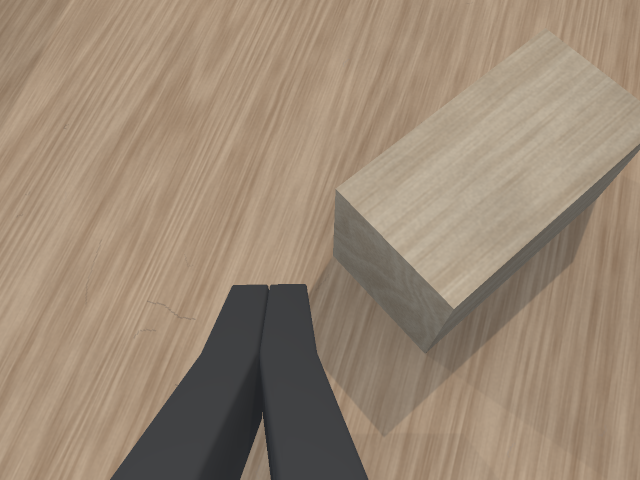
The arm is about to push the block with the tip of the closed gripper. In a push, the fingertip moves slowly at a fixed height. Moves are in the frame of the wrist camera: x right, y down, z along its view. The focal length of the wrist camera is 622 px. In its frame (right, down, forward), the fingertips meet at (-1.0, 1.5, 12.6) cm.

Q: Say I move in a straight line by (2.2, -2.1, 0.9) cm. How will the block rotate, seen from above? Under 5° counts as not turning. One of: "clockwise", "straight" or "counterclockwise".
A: clockwise

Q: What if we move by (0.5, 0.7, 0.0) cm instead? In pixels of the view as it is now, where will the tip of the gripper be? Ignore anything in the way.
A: (294, 352)
